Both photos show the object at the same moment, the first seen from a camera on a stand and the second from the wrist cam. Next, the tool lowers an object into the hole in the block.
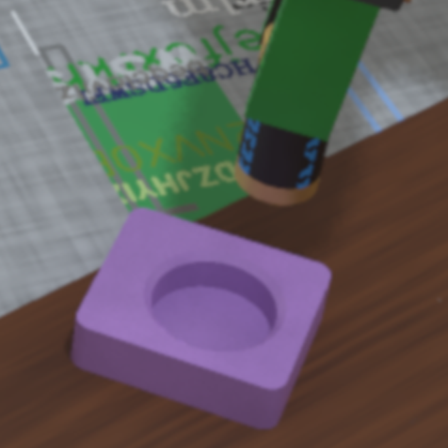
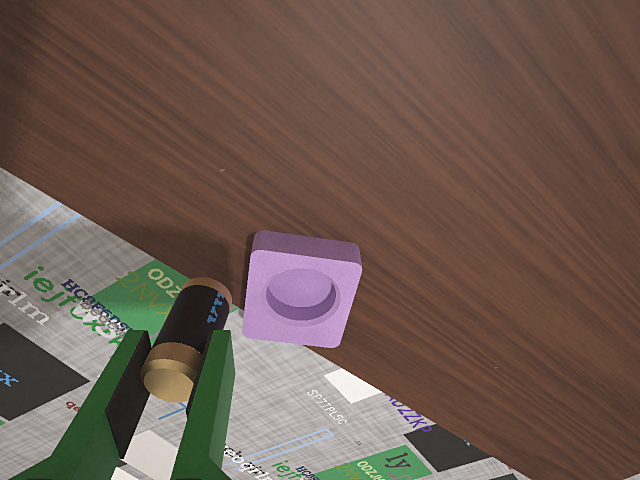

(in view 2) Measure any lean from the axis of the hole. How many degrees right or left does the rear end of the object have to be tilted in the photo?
5° right.

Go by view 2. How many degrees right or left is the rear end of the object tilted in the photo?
5° left.

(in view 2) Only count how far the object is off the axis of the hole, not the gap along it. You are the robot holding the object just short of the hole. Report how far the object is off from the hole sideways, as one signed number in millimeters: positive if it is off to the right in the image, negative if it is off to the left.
-38.6 mm

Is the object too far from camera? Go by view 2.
No
